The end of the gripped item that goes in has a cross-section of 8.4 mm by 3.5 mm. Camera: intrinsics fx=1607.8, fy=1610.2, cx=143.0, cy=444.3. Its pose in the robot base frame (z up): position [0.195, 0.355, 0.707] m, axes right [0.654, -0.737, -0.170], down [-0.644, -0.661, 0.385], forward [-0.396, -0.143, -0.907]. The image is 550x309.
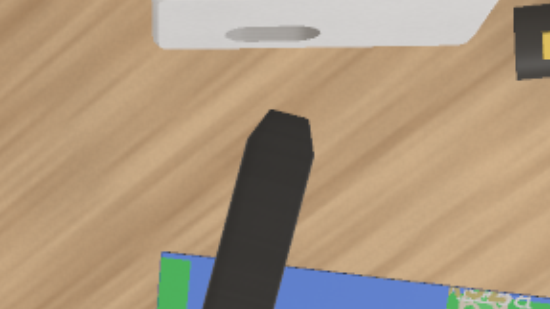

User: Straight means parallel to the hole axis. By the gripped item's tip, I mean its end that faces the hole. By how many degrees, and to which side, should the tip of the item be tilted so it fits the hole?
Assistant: 15° to the left

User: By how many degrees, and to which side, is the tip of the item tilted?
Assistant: 15° to the right

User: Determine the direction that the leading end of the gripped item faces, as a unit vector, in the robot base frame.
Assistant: [0.78, 0.45, -0.44]

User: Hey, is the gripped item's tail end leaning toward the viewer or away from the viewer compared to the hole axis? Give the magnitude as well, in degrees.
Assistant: Toward, 2 degrees

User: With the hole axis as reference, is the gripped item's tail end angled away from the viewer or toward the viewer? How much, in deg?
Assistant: Toward, 2 degrees

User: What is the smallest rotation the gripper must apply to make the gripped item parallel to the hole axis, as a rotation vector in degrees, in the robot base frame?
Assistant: [7, 2, 14]

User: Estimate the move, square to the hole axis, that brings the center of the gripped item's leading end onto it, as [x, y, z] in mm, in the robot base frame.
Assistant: [-0.5, 1.8, 2.2]

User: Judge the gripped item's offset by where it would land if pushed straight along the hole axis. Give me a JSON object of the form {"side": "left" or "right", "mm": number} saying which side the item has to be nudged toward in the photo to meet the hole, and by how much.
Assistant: {"side": "left", "mm": 2}

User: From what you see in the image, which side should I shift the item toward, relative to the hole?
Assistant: The left

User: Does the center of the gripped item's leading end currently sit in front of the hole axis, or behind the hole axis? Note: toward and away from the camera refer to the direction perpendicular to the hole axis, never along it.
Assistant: Behind

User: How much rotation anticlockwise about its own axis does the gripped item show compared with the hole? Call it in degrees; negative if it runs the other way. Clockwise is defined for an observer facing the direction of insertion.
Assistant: 0

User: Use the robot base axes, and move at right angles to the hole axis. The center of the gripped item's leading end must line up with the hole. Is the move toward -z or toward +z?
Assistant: +z
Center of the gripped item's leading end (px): (289, 115)
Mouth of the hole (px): (272, 34)
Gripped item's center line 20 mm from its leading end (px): (246, 275)
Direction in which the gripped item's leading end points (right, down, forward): [0.26, -0.97, 0.03]
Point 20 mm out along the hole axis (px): (274, 200)
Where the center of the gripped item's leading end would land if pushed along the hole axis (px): (288, 38)
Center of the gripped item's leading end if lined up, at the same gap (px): (273, 112)
